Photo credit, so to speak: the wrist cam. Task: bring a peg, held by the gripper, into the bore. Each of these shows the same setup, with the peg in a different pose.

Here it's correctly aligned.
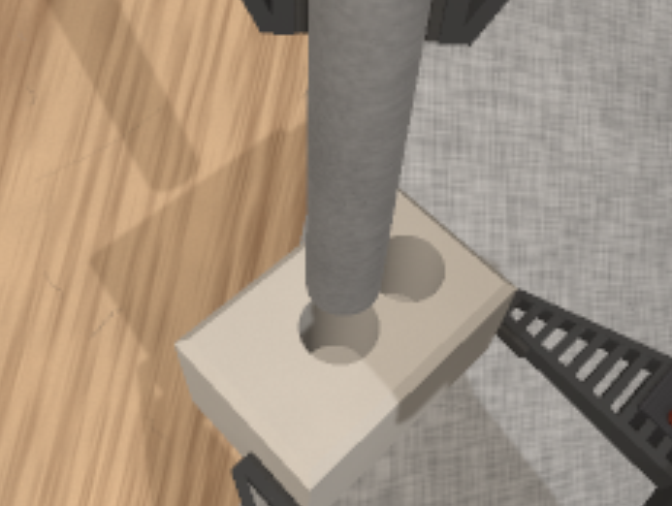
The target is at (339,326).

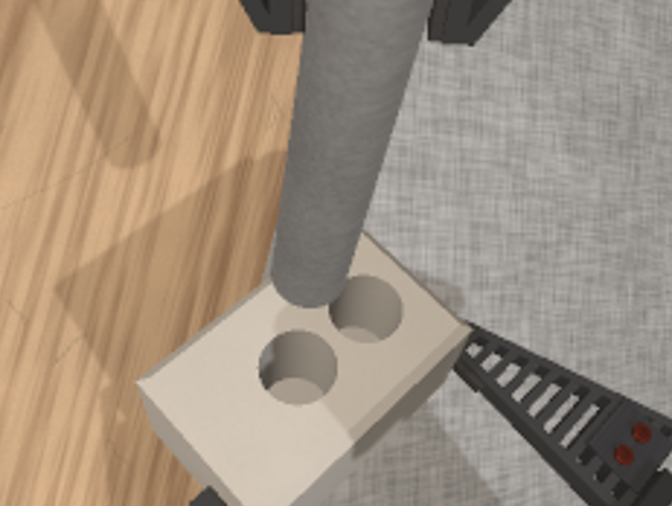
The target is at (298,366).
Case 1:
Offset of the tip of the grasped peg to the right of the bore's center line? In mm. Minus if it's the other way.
0.3
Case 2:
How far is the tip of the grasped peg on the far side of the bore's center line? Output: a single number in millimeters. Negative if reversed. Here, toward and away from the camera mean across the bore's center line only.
6.7
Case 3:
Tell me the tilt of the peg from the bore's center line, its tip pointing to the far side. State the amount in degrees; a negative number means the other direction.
1
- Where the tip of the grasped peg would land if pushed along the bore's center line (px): (302,338)

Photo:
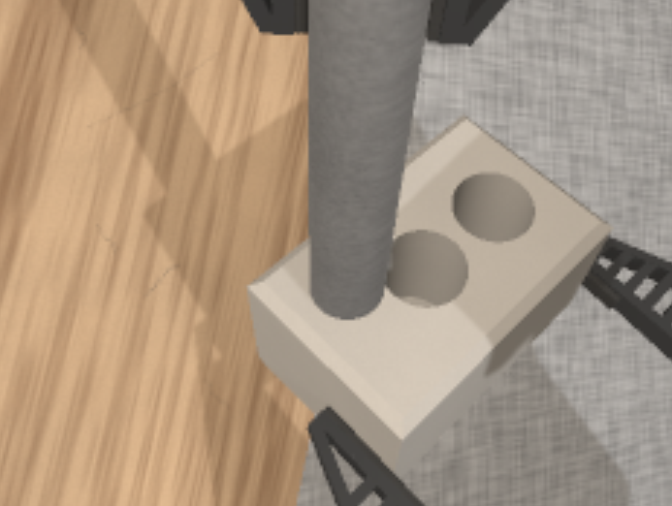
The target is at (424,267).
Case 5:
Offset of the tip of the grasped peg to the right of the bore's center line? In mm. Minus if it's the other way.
-14.3
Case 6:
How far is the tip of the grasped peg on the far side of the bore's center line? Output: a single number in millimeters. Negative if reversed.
-6.3
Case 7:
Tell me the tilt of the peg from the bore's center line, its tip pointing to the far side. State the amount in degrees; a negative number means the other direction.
-1
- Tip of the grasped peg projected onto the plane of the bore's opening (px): (347,286)

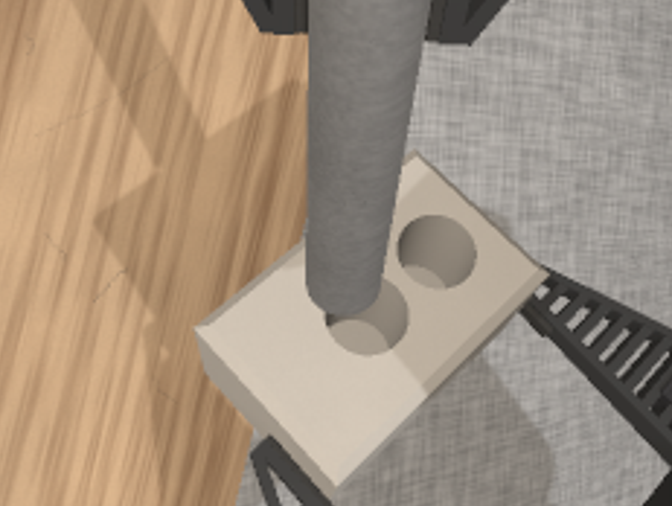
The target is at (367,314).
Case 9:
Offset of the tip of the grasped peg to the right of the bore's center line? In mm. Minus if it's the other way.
-6.2
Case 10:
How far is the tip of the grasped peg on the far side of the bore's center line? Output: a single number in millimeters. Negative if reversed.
1.0
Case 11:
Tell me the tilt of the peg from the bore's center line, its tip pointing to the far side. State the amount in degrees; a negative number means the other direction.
-6
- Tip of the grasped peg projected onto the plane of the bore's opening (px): (338,301)

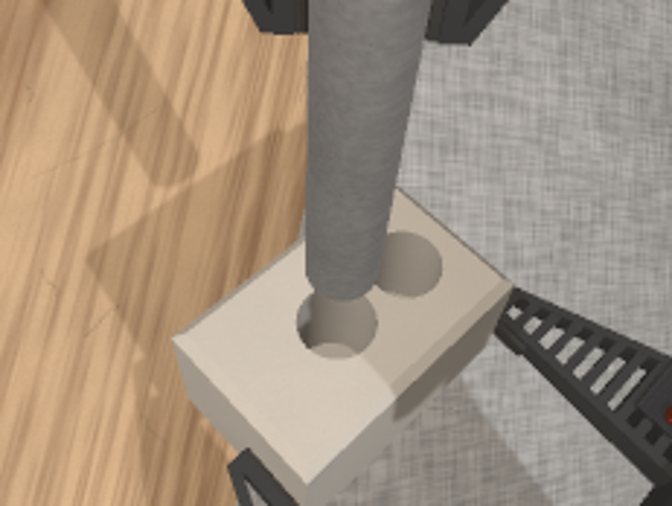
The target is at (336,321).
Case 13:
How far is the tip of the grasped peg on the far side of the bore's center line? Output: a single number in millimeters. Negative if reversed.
2.1
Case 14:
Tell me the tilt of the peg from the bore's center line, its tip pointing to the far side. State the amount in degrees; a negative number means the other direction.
4
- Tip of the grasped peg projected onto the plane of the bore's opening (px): (337,312)

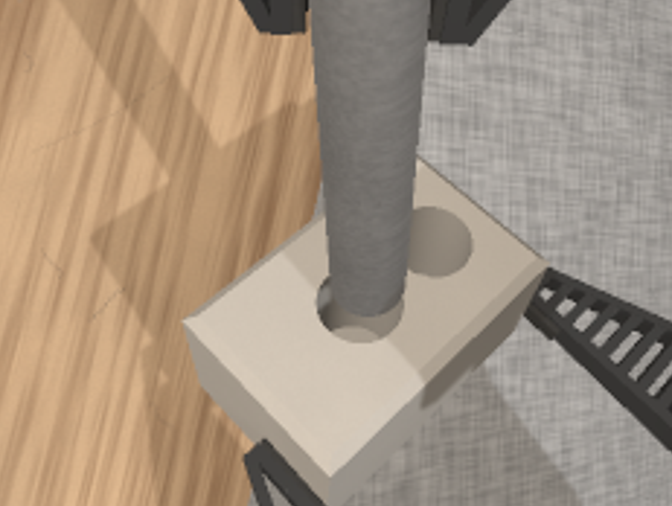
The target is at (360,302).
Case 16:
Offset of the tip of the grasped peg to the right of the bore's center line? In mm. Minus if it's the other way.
1.0
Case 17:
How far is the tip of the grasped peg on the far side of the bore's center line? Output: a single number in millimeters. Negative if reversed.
1.4
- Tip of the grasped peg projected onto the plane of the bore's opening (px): (365,297)
